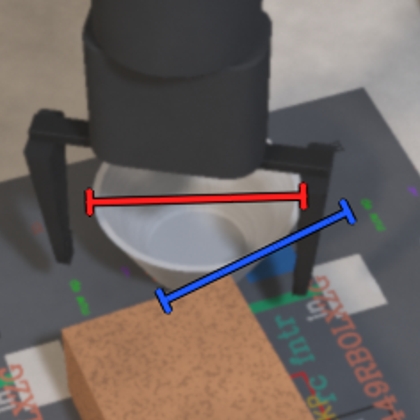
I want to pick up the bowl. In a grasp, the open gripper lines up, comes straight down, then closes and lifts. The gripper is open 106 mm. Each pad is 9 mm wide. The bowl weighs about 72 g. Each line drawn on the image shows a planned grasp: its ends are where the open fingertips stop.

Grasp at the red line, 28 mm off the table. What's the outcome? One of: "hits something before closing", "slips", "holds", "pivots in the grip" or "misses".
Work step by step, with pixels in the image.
Open fingertips: (89, 202) and (303, 196)
Way in: clear.
The fingers overlap it by 15 mm from their tips.
Width at the pads: 100 mm
Once gripped, the pads press on it about 10° from head-on.
Weight: about 72 g
Center of mass: (197, 226), 10 mm horizontally from the middle of where it's gripped
The pads can hold that.
Answer: holds
